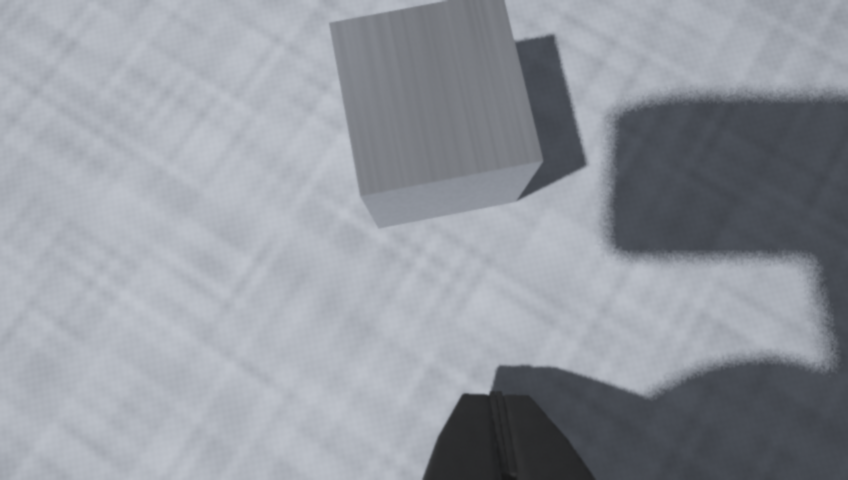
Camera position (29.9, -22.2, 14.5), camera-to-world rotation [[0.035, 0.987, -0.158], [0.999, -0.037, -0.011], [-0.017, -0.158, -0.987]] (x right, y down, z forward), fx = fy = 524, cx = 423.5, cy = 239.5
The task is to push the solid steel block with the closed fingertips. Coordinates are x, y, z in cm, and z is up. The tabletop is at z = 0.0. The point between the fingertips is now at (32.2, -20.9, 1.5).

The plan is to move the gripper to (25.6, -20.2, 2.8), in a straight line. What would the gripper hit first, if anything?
The solid steel block

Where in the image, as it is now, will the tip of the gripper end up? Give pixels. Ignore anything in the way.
(515, 133)

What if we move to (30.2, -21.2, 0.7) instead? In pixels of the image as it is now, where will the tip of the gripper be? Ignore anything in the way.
(473, 333)
